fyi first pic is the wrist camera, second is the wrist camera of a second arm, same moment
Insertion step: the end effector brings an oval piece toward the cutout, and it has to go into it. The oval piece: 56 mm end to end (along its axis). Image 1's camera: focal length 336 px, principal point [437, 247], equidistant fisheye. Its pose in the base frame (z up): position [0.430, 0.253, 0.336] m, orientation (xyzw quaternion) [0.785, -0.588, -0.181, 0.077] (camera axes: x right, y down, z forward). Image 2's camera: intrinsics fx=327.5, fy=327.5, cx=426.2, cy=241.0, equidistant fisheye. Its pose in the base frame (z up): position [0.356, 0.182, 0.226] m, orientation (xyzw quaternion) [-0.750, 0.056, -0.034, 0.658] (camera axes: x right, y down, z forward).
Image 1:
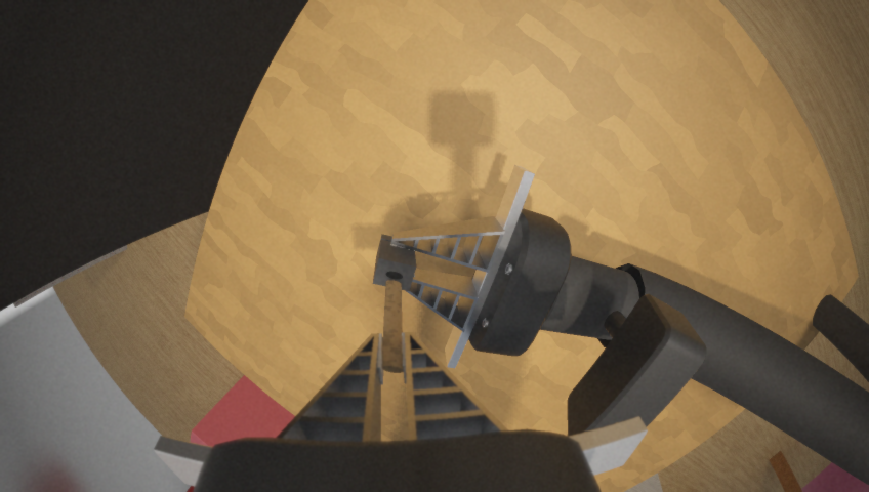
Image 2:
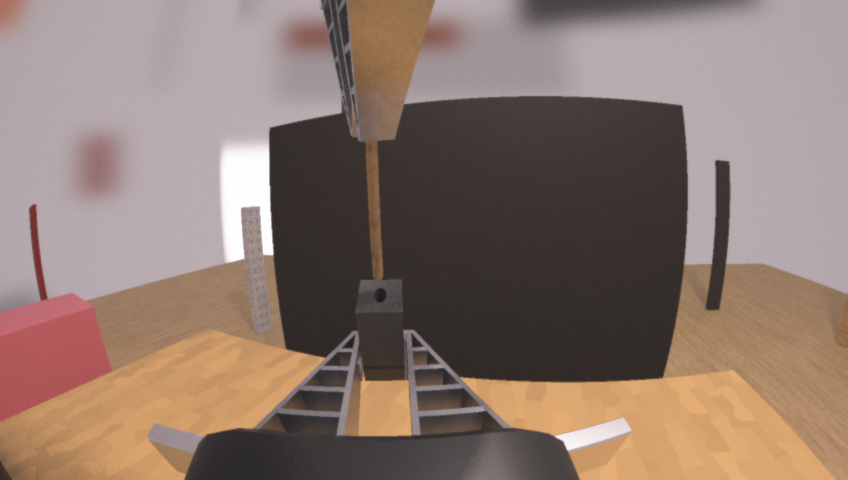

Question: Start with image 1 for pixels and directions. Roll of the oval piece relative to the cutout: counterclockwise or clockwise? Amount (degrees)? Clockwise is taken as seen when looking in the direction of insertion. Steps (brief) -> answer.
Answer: Across its tip, its midline runs from [386, 281] to [401, 284]
Matched to the cutout, that would run from [386, 281] to [401, 284]
So it's rolled about 0°
Final answer: 0°

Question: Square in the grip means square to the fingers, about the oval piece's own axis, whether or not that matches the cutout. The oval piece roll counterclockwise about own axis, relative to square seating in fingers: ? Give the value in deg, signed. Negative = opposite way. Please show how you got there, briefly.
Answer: Across its tip, its midline runs from [386, 281] to [401, 284]
Square in the fingers, that would run from [386, 283] to [401, 282]
So it's rolled about 17° clockwise
Final answer: -17

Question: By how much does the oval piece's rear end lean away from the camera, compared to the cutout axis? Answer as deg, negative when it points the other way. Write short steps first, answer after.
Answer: Tip at [393, 283]
50 mm back along its center line: [392, 357]
If it were straight, that would be at [393, 357]
The difference has a component of 0.7 px away from the camera
At about 2.13 px/mm, that's 0.7 / 2.13 = 0.3 mm
Its rear end leans asin(0.3 / 50) = 0° that way
Final answer: 0
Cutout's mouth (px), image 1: [394, 275]
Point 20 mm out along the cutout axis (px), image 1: [393, 297]
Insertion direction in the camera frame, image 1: [-0.11, -0.41, 0.91]
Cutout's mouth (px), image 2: [380, 295]
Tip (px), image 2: [378, 274]
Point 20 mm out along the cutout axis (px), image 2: [376, 237]
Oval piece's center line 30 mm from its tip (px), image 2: [372, 179]
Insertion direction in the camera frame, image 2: [-0.02, 0.91, 0.42]
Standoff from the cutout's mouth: 7.4 mm
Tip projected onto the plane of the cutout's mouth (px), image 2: [379, 294]
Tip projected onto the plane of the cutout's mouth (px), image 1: [393, 275]
